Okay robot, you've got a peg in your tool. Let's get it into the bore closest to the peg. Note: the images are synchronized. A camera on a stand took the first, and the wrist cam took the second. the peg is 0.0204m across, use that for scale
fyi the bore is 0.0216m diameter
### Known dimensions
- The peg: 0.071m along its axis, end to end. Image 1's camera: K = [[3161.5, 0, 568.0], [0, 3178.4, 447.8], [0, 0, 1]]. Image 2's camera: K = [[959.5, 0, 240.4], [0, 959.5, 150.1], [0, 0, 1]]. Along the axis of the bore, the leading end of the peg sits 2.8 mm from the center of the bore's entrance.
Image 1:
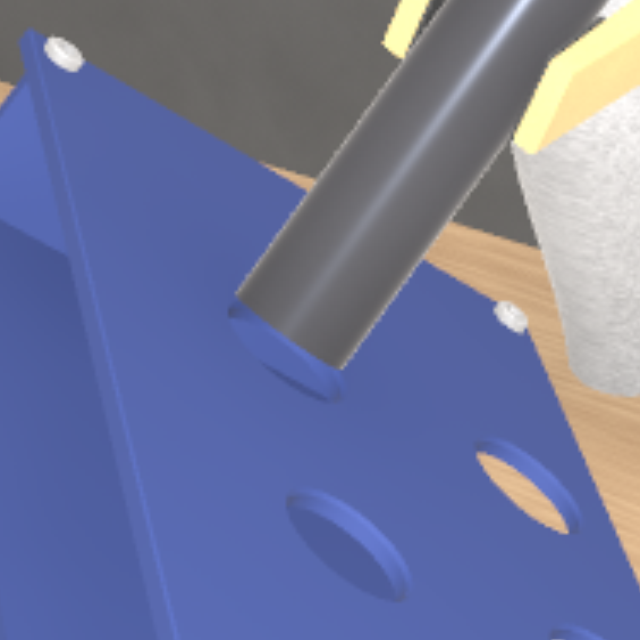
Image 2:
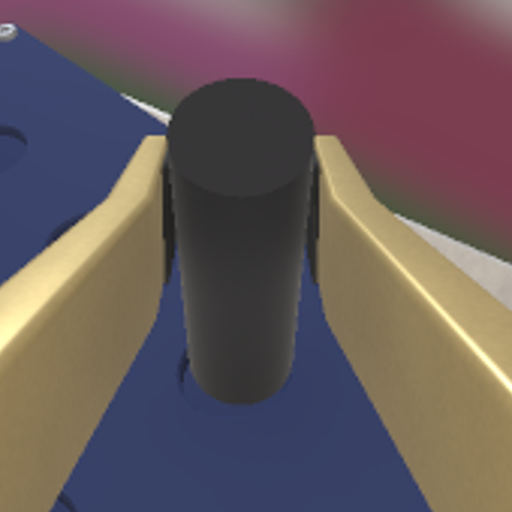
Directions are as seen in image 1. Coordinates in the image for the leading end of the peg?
(288,331)
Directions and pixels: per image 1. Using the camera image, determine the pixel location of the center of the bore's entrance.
(287,351)
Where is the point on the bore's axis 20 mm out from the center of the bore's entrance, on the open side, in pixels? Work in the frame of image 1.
(365,257)
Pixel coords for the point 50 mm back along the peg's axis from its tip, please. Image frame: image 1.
(477,69)
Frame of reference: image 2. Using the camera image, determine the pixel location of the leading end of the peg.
(240,355)
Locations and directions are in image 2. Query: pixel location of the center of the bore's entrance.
(234,368)
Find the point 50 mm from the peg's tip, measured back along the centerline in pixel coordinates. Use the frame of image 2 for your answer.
(240,219)
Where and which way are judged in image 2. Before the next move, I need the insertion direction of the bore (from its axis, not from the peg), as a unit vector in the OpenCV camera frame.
[0.12, 0.76, 0.64]
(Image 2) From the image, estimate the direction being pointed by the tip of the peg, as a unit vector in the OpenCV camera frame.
[0.00, 0.59, 0.80]
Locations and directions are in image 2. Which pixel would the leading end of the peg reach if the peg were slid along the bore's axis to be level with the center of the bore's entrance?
(242,364)
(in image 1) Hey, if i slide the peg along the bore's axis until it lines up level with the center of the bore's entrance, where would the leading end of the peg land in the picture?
(277,344)
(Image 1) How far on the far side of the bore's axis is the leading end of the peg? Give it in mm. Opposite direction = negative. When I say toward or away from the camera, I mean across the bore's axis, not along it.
-0.5
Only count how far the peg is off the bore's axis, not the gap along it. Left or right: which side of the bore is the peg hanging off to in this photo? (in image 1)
left
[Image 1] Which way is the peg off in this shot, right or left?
It's off to the left.
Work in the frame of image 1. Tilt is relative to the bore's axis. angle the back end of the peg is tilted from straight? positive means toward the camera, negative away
-15°
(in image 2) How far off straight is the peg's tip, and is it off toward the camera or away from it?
15°, away from the camera
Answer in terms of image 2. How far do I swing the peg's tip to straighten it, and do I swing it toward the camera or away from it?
15°, toward the camera
